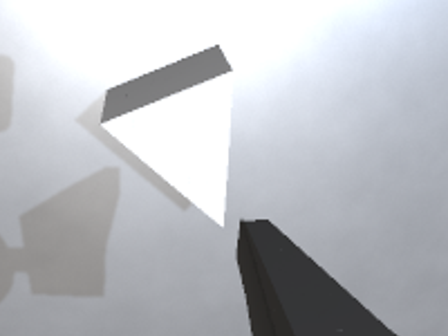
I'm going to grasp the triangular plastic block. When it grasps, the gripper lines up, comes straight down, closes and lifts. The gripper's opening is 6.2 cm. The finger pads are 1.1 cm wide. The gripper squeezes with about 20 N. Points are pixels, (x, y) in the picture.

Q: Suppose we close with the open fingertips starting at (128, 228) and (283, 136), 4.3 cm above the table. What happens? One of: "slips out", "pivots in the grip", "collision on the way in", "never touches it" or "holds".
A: never touches it
